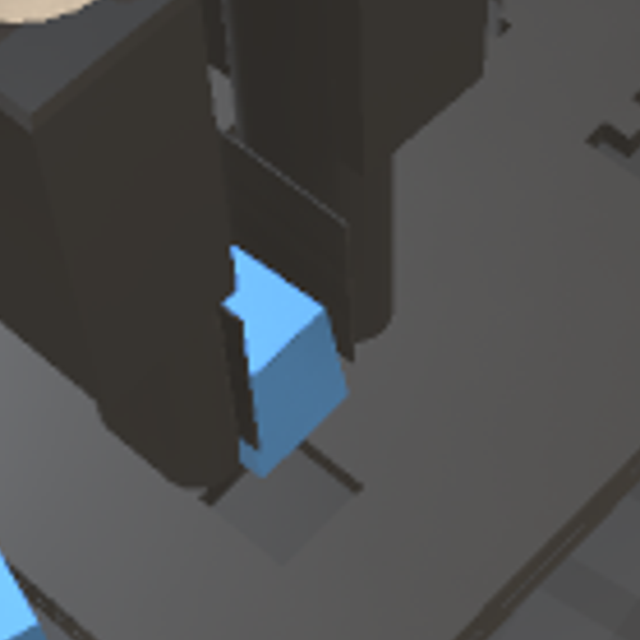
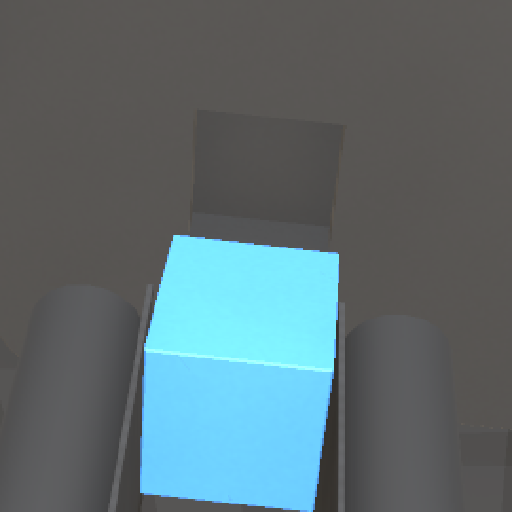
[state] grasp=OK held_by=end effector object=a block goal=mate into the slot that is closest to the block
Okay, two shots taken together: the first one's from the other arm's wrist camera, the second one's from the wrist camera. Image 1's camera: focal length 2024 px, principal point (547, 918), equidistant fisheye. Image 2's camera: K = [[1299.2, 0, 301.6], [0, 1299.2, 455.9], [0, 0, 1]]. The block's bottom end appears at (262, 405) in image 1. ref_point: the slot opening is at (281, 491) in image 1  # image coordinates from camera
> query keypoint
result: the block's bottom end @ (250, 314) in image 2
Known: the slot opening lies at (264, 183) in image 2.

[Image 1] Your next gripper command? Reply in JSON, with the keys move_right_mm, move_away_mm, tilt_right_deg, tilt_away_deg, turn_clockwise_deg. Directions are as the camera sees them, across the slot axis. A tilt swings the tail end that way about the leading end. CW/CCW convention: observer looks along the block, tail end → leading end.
{"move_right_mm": 0.1, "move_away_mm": 0.0, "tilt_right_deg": 4, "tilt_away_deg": -3, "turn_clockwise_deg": 0}
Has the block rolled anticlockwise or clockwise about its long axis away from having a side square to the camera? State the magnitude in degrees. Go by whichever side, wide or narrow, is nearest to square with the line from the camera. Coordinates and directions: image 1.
29.6 degrees anticlockwise
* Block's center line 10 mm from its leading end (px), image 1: (250, 367)
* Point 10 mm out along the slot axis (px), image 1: (275, 462)
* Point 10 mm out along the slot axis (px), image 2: (259, 226)
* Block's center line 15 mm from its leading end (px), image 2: (238, 391)
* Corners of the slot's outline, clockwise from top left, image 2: (194, 109), (346, 125), (328, 251), (188, 236)
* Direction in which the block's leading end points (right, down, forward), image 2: [0.05, -0.62, 0.78]
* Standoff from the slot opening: 28 mm
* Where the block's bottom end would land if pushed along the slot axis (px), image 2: (263, 182)
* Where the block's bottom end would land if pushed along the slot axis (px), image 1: (280, 492)
